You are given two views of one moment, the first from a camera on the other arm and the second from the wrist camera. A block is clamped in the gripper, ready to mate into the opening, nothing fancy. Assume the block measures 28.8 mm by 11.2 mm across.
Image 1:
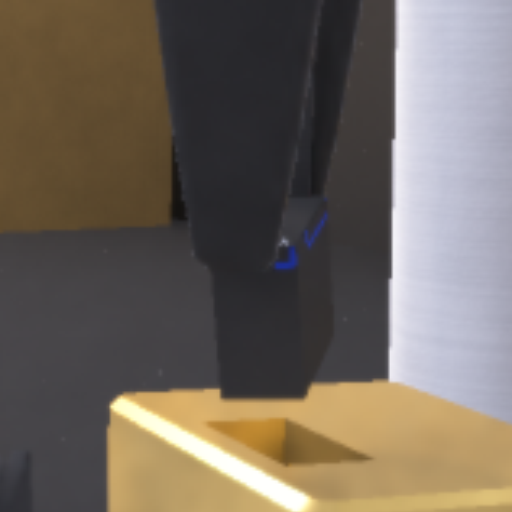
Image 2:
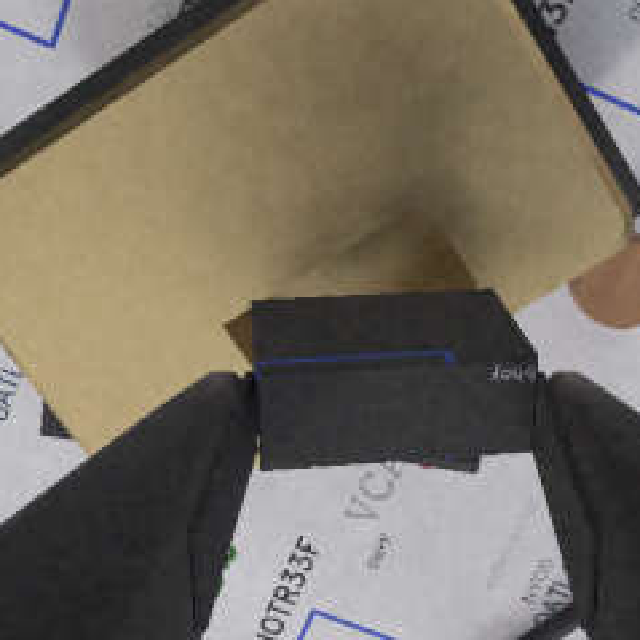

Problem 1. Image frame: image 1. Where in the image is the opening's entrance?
(285, 440)

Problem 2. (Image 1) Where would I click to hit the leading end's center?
(280, 367)

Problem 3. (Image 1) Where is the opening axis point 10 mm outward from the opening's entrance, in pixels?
(287, 369)

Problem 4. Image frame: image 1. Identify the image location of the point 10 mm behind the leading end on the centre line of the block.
(275, 296)

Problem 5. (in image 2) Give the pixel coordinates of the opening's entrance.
(349, 306)

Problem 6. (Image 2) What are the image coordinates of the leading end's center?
(373, 336)

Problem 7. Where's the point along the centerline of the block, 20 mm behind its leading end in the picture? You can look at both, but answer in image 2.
(399, 412)

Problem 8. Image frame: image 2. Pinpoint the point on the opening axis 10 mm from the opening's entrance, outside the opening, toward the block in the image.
(346, 331)

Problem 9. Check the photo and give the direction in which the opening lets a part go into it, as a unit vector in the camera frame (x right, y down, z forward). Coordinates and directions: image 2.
[0.00, -0.30, 0.96]

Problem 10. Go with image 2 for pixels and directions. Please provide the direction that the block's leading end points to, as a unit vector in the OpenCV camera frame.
[-0.15, -0.35, 0.92]

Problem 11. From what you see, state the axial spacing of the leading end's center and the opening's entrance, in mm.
10.9 mm

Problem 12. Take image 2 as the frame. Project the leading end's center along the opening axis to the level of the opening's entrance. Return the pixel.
(374, 309)

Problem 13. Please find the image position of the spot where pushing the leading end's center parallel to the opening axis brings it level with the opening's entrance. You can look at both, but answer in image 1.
(278, 444)

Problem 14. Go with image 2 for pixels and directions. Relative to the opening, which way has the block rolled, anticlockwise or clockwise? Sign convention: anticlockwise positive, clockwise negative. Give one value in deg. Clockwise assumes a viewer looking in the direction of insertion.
-32

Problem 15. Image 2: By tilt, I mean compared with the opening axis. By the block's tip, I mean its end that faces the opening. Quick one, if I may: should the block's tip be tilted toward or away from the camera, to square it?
Away

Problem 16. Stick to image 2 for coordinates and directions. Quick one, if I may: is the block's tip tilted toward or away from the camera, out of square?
Toward

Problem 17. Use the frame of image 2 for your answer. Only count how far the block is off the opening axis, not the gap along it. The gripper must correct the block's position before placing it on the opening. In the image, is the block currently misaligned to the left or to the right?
To the right

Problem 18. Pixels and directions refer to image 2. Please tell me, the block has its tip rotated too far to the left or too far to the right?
Too far to the left.

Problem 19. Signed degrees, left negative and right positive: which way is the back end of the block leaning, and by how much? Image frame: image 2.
+9°
